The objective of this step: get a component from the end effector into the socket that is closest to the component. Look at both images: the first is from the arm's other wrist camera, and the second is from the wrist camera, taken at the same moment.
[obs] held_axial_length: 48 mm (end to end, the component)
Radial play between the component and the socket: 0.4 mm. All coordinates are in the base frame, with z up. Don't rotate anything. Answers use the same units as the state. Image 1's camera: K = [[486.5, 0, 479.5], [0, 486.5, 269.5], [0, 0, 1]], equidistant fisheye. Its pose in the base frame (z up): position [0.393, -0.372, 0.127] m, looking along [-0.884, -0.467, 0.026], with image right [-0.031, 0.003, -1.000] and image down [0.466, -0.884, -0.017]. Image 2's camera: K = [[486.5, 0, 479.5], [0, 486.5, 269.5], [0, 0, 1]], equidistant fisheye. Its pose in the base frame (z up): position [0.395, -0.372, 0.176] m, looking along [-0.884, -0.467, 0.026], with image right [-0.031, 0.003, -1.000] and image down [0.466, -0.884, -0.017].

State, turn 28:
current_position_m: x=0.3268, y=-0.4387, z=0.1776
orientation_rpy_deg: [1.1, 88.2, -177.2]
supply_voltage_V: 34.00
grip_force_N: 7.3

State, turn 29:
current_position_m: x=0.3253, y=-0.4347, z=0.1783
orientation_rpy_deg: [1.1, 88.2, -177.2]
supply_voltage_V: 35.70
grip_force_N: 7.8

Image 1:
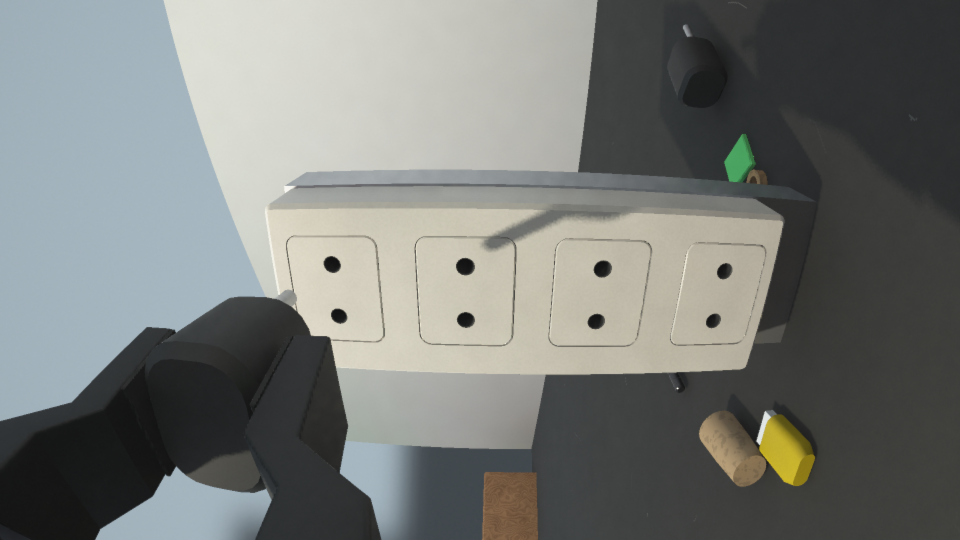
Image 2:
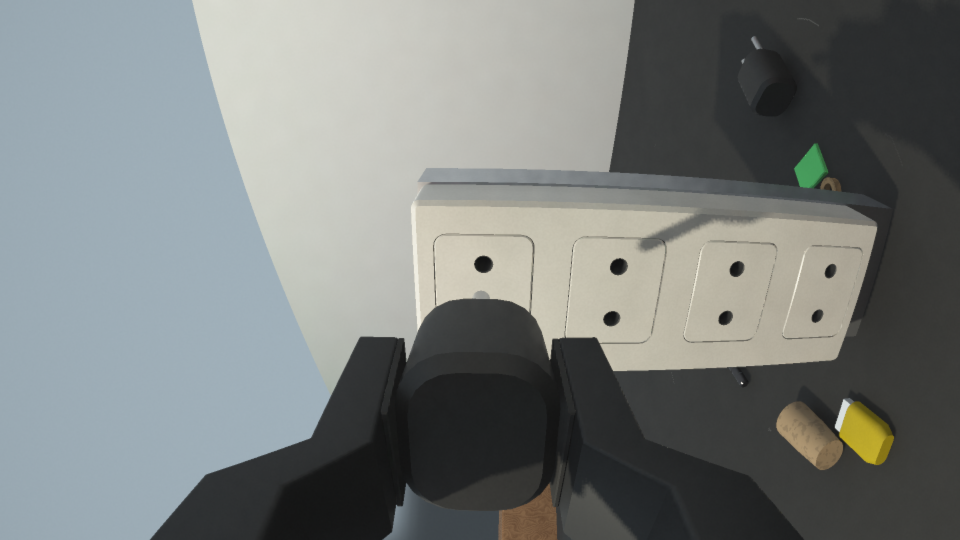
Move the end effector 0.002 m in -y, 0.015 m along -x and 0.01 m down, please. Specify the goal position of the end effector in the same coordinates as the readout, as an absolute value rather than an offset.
x=0.3103, y=-0.4367, z=0.1683
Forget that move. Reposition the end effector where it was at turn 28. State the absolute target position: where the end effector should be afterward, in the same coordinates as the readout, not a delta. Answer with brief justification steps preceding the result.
Now at x=0.3253, y=-0.4347, z=0.1783
Move by x=0.0015, y=-0.0040, z=-0.0007
x: 0.3253 + 0.0015 = 0.3268
y: -0.4347 - 0.0040 = -0.4387
z: 0.1783 - 0.0007 = 0.1776
So: x=0.3268, y=-0.4387, z=0.1776
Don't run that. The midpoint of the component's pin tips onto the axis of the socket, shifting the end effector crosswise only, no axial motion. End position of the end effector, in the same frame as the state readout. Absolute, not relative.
x=0.3257, y=-0.4408, z=0.1785
